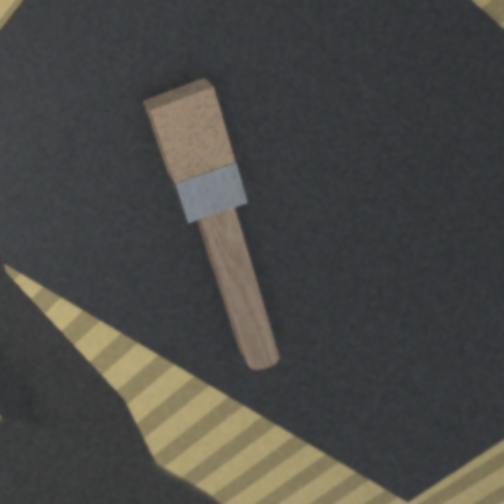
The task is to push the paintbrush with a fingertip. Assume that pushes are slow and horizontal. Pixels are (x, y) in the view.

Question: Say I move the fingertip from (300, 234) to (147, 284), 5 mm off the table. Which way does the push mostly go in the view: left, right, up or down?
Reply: left

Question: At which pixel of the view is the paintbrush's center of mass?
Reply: (218, 222)

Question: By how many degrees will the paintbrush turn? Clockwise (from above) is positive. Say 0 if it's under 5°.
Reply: 42
